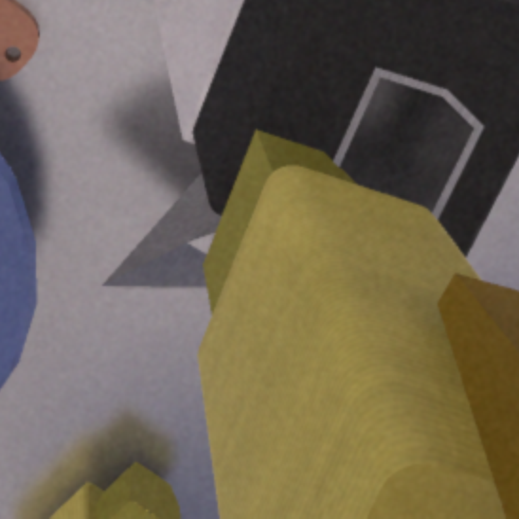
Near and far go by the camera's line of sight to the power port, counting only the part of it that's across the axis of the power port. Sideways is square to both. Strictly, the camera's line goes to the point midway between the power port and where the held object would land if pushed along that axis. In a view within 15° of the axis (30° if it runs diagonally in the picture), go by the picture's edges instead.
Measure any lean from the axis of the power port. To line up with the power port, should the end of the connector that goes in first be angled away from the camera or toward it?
toward

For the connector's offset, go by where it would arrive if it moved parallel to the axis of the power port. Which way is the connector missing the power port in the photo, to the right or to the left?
It's missing it to the left.

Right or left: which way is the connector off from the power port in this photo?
It's off to the left.

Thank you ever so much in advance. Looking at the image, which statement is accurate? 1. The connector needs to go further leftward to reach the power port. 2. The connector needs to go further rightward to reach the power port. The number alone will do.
2
